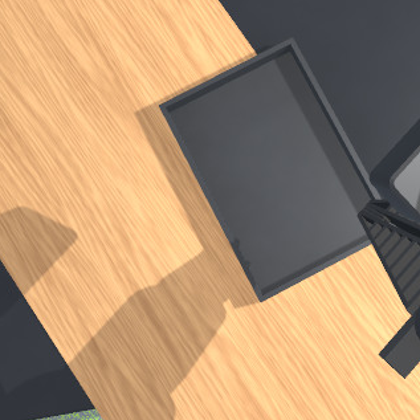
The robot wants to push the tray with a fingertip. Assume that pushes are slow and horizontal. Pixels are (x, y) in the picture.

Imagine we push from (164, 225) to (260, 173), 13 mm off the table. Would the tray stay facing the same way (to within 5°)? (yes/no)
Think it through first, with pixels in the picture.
In the picture, it goes mostly right.
The center of mass is at (276, 170).
The push's line passes through the center of mass.
Pushing right, through the center of mass, slides it with almost no turn.
Answer: yes
